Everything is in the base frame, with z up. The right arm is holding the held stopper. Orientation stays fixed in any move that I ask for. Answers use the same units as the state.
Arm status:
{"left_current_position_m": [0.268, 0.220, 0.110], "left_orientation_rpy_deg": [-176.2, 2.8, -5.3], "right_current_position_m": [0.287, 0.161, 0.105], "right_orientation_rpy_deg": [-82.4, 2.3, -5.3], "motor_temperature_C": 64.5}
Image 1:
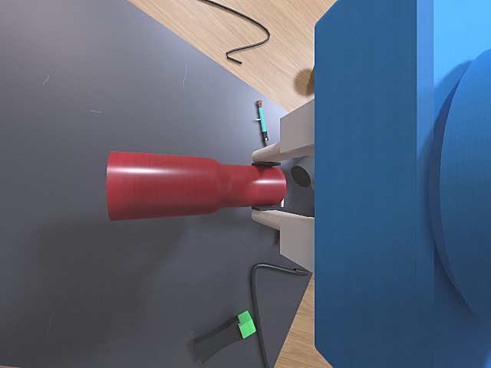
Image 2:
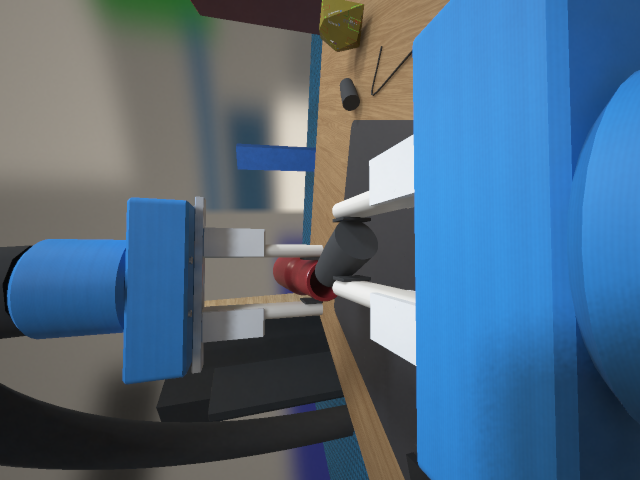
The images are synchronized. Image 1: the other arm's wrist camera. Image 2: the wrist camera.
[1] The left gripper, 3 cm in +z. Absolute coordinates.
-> [0.268, 0.220, 0.140]
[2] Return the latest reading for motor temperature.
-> 64.5 C
